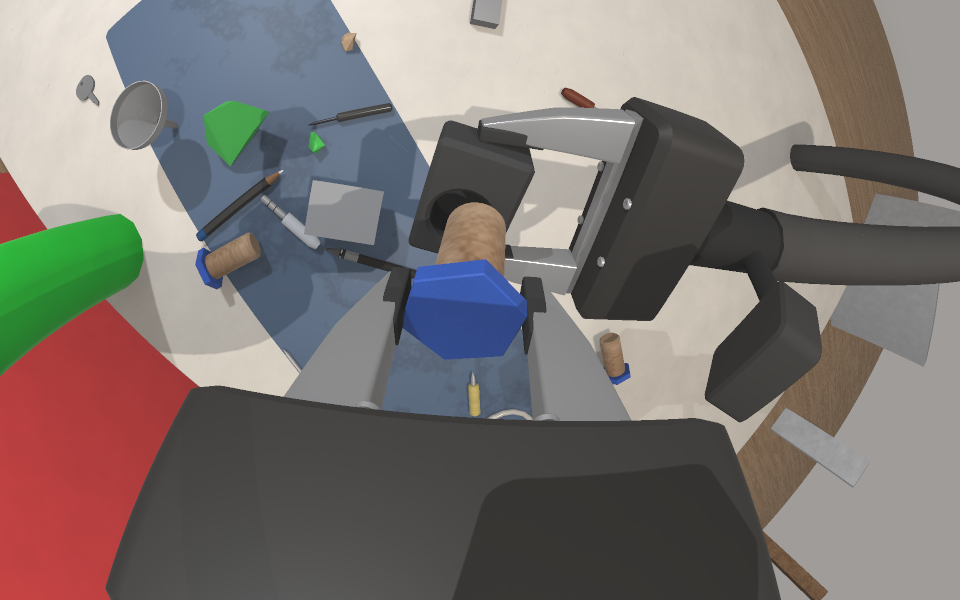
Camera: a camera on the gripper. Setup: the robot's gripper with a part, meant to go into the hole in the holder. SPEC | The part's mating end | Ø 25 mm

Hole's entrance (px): [460, 220]
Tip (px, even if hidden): [476, 226]
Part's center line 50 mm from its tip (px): [463, 307]
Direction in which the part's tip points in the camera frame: [0.07, -0.67, 0.74]
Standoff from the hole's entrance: 1.8 mm
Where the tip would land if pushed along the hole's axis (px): [476, 224]
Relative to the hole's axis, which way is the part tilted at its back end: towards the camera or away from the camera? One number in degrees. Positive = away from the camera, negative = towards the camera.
-2
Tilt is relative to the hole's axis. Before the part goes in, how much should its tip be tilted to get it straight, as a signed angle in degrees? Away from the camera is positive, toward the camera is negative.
-2°
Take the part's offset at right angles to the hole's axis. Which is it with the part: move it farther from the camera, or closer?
Move it closer to the camera, 1.3 mm.
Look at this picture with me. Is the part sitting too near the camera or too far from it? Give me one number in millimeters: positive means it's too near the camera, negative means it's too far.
-1.3 mm
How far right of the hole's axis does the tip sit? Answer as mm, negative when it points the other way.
7.2
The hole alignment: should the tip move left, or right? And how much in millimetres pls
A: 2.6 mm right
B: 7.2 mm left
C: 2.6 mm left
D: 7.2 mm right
B
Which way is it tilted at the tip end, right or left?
right
